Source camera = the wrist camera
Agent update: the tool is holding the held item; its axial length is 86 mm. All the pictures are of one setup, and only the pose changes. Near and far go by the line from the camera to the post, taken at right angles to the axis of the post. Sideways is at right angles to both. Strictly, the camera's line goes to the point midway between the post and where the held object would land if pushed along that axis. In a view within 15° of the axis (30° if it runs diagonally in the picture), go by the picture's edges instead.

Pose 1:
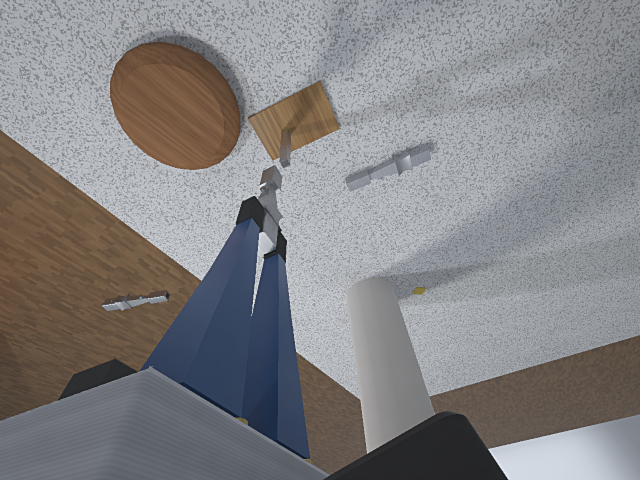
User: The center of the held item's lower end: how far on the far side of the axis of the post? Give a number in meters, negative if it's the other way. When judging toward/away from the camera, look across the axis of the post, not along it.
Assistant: 0.0059
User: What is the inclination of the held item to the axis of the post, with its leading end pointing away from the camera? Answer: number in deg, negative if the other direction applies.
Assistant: 2.4
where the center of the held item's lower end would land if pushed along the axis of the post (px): [273, 169]

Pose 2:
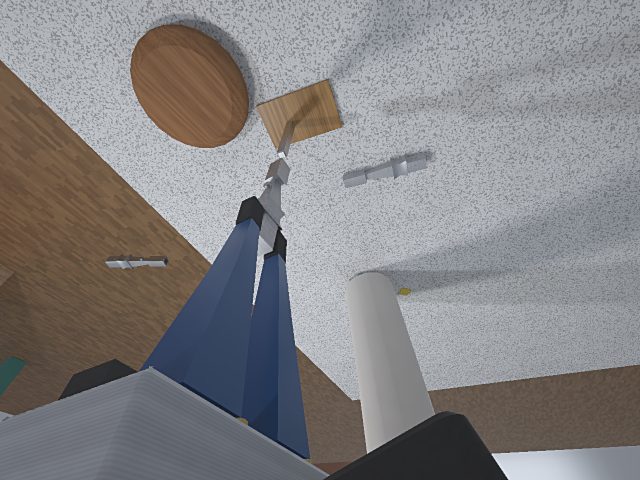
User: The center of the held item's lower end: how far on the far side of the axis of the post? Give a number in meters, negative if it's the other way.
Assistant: -0.0047
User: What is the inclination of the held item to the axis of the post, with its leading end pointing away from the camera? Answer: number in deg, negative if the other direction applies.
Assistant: 0.0
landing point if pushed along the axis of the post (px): [284, 150]

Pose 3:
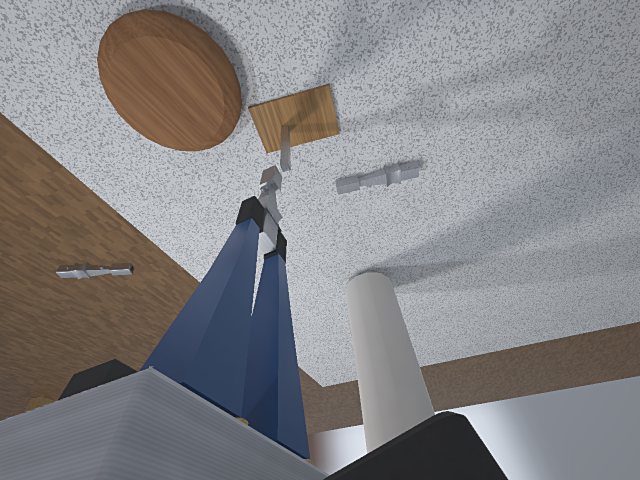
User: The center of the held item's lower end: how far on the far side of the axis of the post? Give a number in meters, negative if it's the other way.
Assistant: 0.0037
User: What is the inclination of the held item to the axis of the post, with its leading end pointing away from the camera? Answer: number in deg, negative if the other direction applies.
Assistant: 8.6
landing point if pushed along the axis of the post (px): [272, 171]

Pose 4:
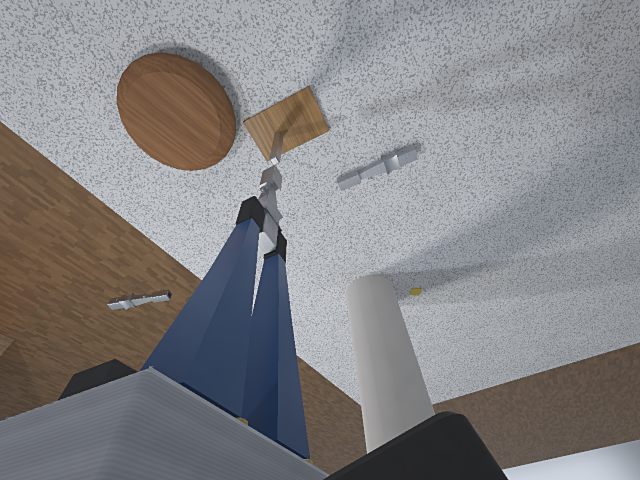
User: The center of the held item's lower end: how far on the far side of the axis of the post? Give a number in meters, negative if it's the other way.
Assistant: 0.0000
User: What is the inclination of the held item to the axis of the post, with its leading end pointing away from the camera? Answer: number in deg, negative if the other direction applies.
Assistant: 0.0
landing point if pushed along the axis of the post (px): [274, 161]

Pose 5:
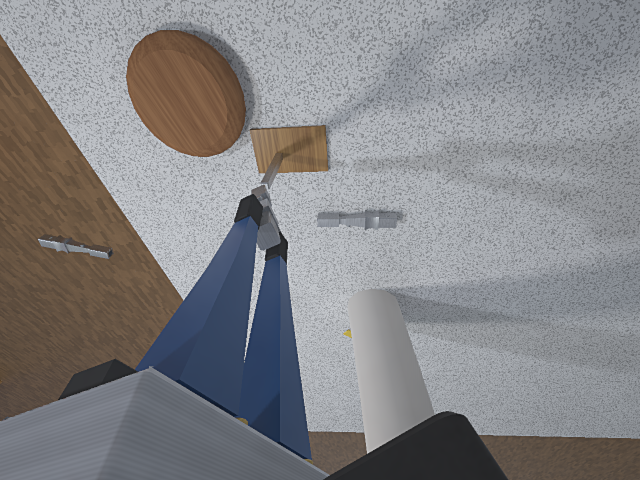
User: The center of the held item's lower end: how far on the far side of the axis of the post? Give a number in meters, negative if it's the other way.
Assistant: -0.0012
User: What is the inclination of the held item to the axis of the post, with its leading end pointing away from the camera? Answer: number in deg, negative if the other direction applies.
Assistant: 20.4
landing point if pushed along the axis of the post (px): [264, 184]

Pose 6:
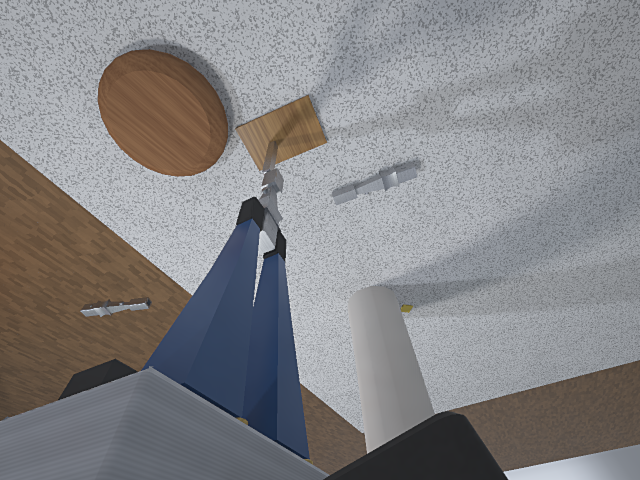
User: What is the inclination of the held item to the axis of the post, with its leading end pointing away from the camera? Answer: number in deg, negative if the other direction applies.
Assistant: 1.9
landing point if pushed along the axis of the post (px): [274, 175]

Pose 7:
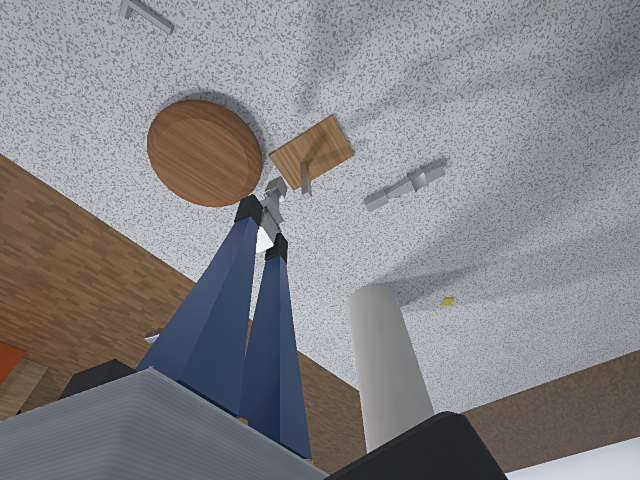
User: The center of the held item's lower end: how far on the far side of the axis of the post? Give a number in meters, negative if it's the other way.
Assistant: -0.0123
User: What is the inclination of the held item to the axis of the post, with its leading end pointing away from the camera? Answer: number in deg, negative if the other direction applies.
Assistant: 6.8
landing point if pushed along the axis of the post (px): [278, 181]

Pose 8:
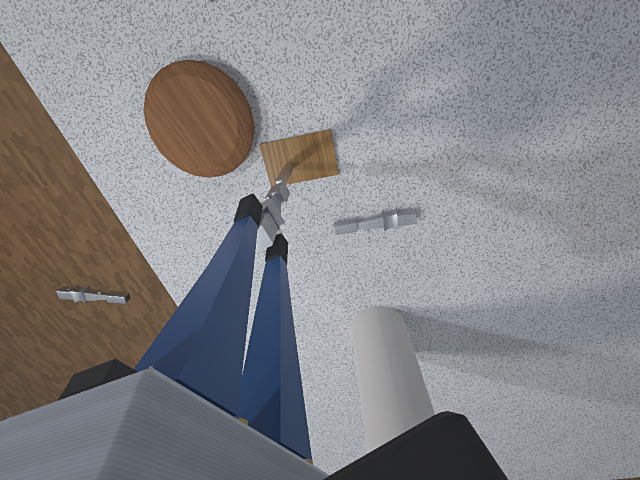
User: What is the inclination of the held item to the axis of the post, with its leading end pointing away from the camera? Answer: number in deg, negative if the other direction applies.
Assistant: 1.0
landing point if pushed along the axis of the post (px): [283, 185]
